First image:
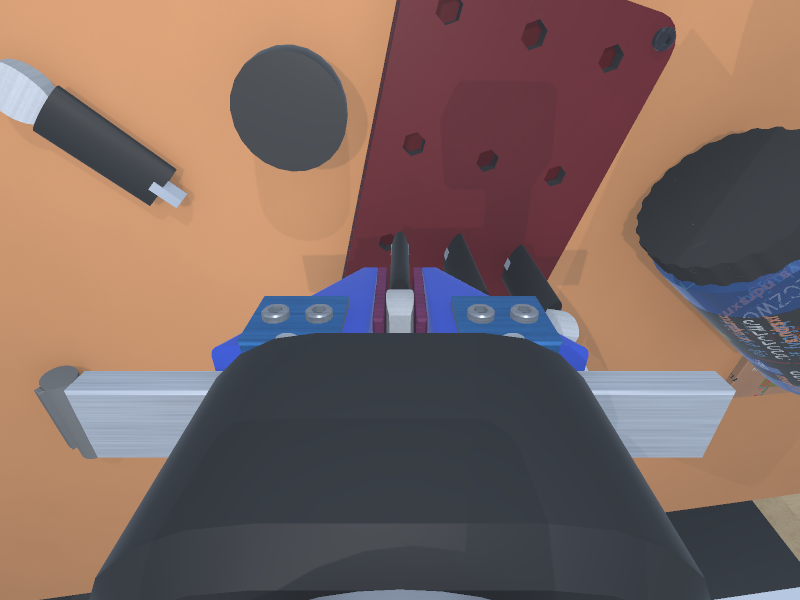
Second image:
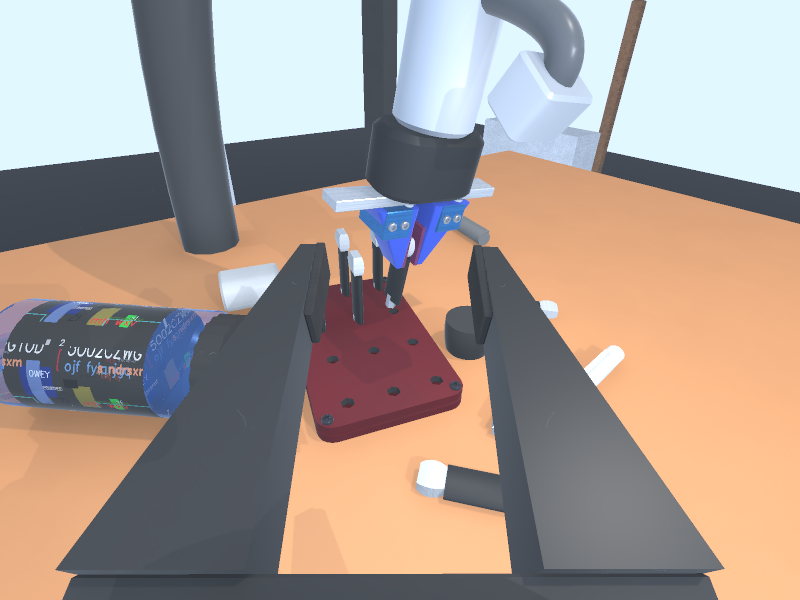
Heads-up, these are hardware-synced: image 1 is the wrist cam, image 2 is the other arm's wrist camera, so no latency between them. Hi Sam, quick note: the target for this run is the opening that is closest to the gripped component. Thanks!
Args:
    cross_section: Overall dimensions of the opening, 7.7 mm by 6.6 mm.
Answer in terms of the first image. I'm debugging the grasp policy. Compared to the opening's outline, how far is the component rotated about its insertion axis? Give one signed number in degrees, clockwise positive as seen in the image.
-13.6°

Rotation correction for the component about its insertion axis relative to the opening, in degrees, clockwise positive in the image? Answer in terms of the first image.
+13.6

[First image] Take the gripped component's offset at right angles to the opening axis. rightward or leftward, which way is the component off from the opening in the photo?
rightward

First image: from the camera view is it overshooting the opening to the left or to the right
to the right

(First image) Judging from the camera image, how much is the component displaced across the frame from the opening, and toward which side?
3.7 mm toward the right

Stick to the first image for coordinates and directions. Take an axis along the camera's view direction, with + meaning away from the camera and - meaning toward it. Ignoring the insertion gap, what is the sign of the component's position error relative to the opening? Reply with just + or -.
-

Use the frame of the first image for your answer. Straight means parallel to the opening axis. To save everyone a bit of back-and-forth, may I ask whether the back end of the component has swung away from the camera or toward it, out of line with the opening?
Toward

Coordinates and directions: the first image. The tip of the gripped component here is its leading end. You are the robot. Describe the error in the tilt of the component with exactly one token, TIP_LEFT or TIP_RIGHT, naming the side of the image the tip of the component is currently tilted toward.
TIP_RIGHT

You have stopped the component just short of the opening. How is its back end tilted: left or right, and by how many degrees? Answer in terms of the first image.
Left, 4.2°
